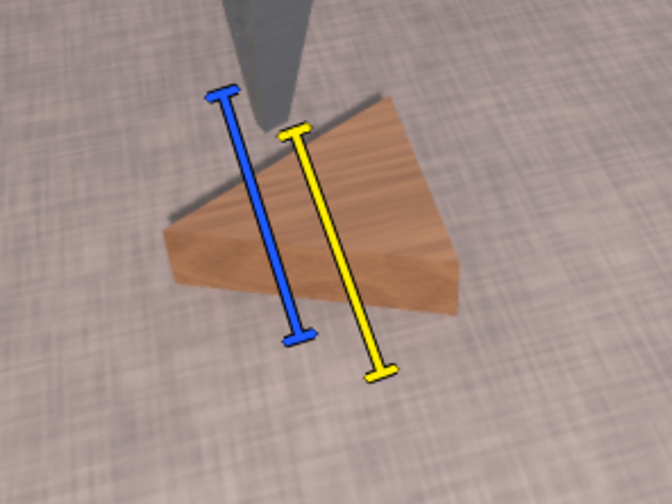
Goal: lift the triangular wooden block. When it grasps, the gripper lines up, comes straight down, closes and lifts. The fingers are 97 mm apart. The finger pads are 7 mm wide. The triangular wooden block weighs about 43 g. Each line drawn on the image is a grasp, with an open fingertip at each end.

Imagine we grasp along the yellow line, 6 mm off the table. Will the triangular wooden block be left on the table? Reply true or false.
false
